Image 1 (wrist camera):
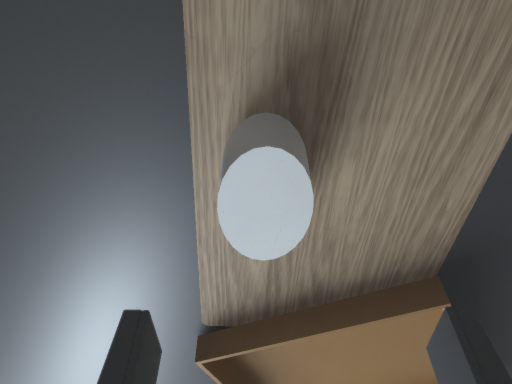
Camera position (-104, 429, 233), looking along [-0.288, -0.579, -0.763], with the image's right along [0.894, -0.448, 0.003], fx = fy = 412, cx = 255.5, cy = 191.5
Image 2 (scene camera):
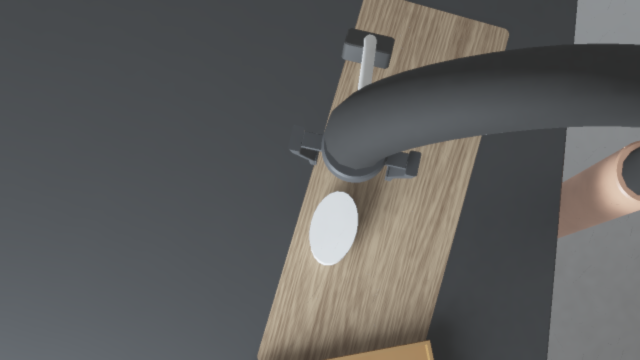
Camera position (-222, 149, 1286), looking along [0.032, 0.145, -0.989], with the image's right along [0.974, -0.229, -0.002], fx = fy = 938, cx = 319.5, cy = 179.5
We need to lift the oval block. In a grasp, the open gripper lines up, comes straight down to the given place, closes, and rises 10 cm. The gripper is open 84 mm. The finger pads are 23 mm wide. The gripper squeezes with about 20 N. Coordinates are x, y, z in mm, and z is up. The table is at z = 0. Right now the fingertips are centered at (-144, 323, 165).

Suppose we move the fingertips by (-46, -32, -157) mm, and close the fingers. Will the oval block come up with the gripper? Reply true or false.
false
